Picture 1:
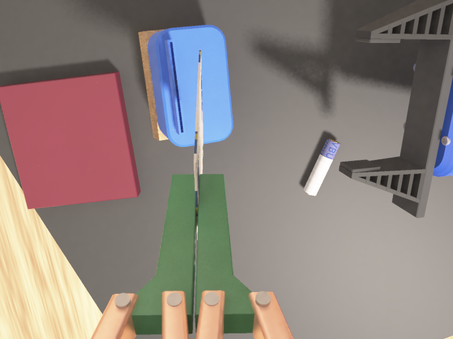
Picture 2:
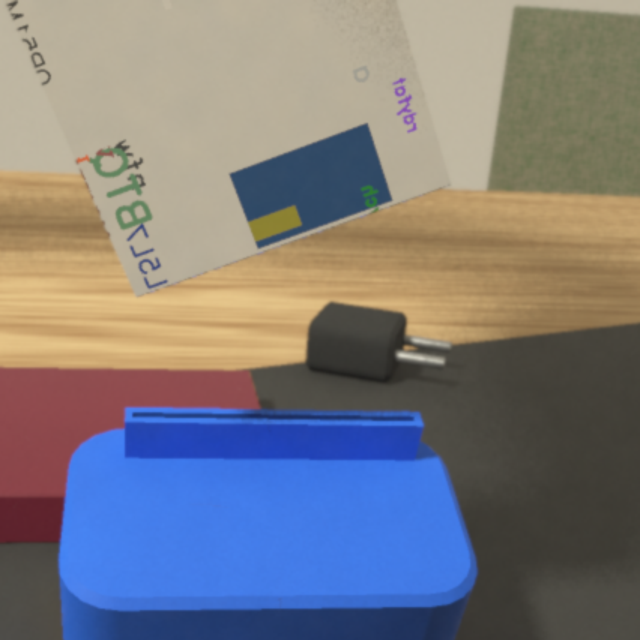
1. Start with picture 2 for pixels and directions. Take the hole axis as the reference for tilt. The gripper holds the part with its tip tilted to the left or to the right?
The tip is tilted to the right.
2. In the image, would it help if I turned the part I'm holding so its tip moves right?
No
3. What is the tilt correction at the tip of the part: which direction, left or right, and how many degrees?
Left, 27°
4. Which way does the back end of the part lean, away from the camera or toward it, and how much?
Away from the camera, 14 degrees.
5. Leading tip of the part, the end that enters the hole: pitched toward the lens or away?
Toward the lens
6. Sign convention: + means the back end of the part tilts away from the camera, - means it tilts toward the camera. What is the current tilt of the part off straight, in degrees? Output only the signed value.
+14
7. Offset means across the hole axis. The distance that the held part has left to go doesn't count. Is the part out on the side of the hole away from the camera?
No
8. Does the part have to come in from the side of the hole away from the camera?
No
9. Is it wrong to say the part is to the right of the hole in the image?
Yes
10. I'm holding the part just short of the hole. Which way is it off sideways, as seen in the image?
Left.
